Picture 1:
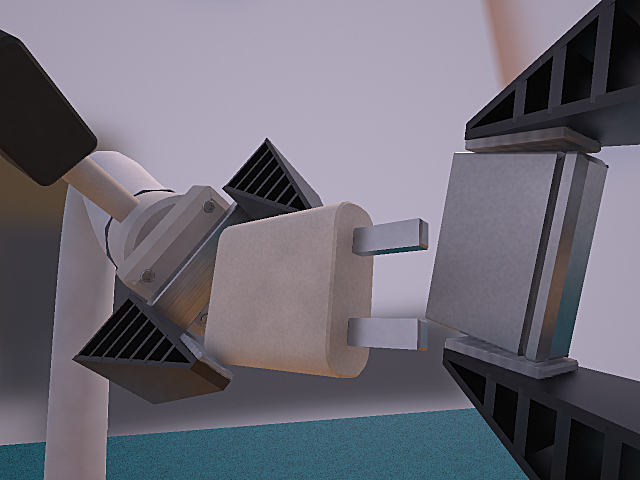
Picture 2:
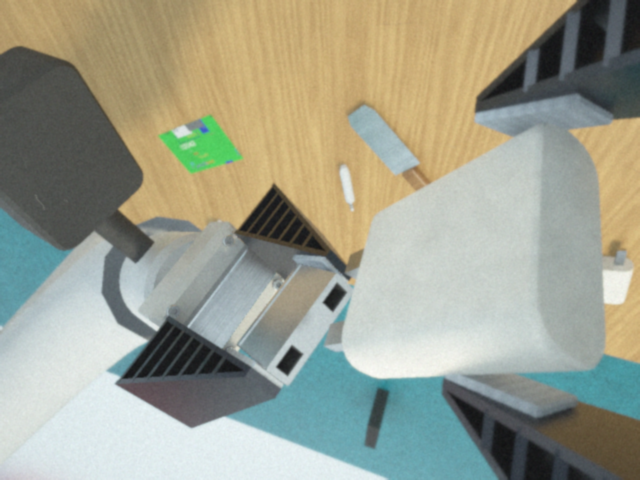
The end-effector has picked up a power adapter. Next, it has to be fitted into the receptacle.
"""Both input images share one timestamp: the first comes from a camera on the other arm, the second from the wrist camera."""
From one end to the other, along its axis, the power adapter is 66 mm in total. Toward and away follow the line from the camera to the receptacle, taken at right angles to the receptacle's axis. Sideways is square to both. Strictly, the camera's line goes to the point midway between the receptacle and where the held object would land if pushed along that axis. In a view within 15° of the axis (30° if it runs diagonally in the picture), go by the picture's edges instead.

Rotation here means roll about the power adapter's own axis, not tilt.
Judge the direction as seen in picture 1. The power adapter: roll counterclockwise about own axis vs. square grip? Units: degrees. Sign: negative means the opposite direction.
24
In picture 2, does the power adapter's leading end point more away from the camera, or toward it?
away
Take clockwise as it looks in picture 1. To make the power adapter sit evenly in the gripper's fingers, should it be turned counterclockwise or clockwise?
clockwise
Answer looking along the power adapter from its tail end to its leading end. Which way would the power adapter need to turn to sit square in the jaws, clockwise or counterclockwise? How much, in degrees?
counterclockwise, 24 degrees
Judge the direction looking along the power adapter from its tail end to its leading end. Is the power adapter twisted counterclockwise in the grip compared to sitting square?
no
